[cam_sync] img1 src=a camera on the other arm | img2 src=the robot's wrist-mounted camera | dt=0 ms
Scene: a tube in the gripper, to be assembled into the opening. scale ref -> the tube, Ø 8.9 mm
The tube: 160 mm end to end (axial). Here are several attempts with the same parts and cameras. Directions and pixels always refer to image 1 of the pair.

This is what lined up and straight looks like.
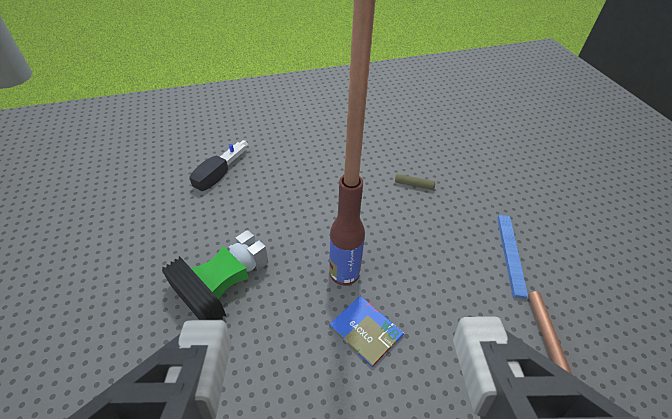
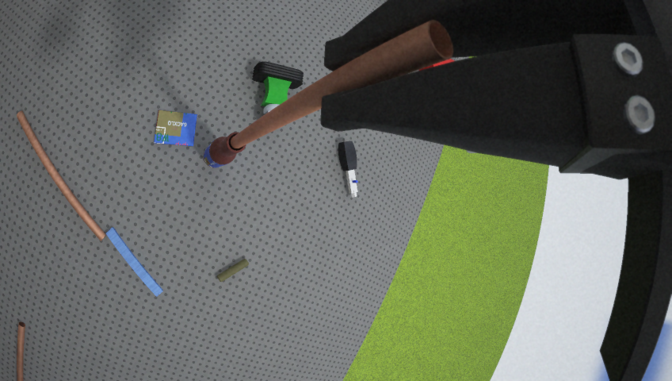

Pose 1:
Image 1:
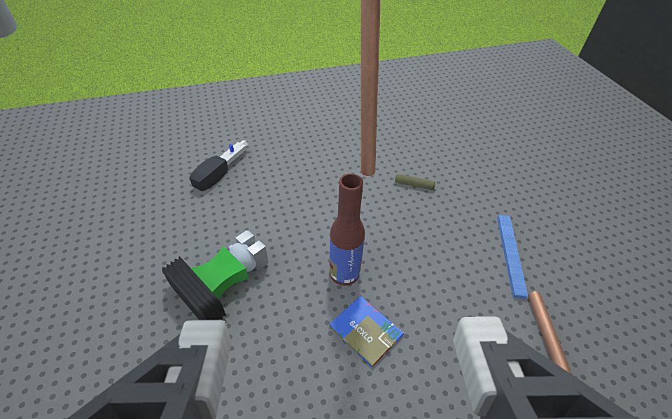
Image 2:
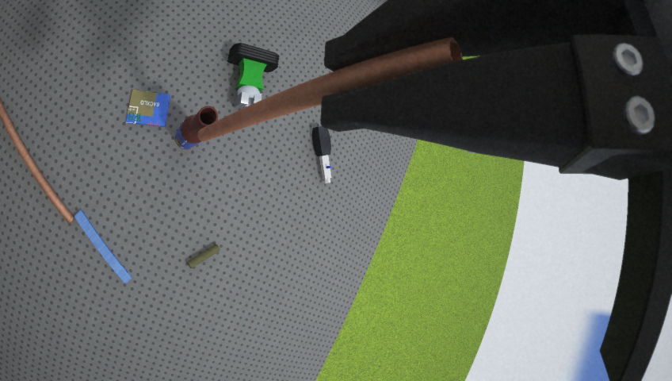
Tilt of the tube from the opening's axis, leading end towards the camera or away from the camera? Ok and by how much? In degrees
4° towards
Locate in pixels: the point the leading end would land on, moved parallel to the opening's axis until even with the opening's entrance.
[368, 172]

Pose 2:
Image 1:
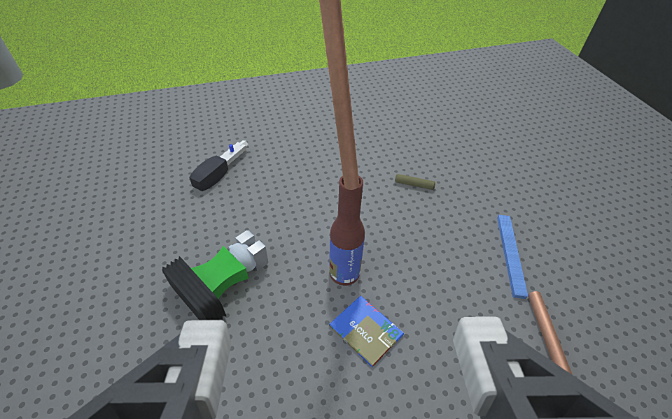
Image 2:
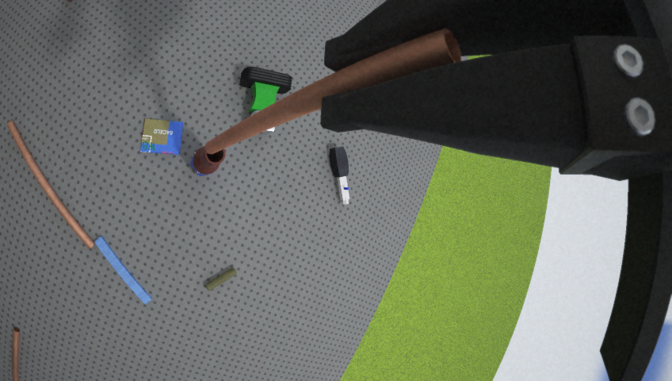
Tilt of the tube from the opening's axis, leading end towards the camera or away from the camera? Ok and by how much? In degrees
4° towards
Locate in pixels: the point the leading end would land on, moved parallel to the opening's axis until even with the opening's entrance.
[351, 187]

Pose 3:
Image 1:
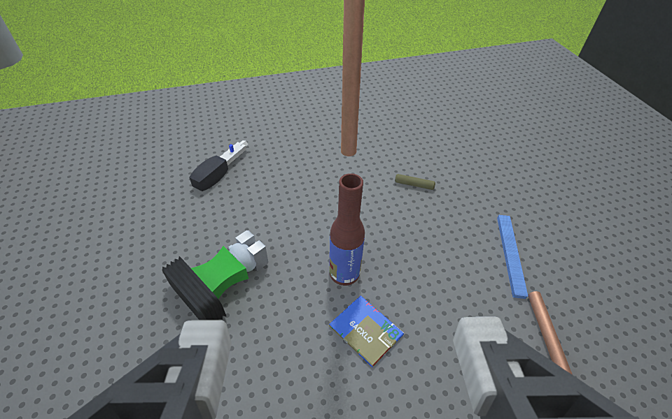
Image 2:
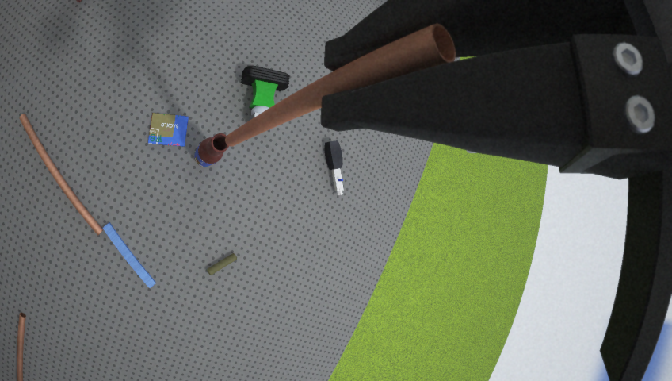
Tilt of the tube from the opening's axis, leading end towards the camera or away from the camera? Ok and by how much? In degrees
2° towards
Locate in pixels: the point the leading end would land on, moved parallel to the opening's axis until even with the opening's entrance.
[347, 177]

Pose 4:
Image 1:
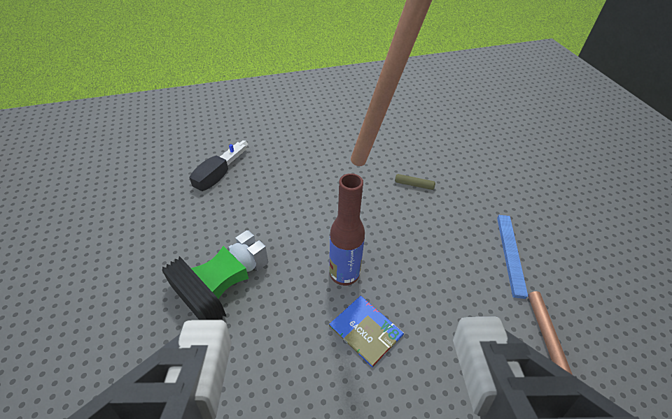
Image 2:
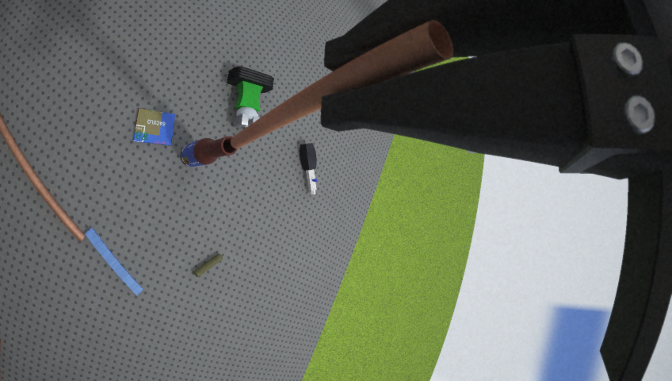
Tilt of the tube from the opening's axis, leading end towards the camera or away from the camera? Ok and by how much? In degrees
9° away
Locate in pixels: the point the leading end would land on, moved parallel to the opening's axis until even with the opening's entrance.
[356, 184]
